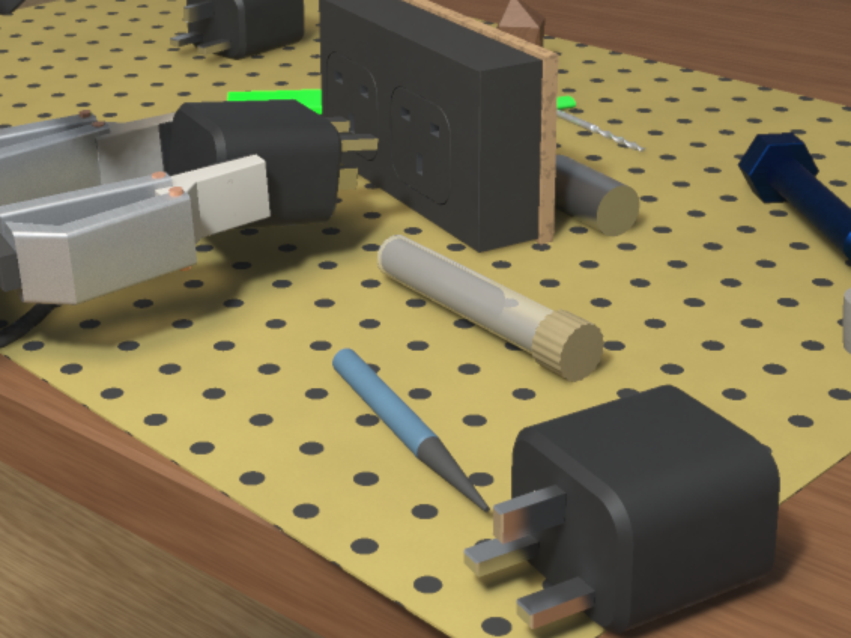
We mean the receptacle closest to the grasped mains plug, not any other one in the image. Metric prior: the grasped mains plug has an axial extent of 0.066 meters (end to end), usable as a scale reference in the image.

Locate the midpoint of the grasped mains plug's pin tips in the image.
(357, 157)

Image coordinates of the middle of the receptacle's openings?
(419, 145)

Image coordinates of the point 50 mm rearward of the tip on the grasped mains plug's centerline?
(233, 164)

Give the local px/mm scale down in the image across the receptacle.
2.6

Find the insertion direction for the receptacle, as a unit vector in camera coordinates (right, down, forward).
[0.89, -0.16, 0.42]

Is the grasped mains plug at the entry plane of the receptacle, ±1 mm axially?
no

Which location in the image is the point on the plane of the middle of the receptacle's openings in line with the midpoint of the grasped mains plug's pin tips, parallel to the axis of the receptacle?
(428, 143)

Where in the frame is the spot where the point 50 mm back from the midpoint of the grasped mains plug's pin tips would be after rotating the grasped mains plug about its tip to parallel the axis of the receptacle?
(233, 182)

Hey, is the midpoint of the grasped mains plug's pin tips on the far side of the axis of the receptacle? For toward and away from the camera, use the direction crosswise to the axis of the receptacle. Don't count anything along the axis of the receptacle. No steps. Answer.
no

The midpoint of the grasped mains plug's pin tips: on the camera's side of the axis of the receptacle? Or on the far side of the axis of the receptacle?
camera's side

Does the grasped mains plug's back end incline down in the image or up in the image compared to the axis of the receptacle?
up

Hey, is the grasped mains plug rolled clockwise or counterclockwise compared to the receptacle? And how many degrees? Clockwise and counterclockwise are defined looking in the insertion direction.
0 degrees
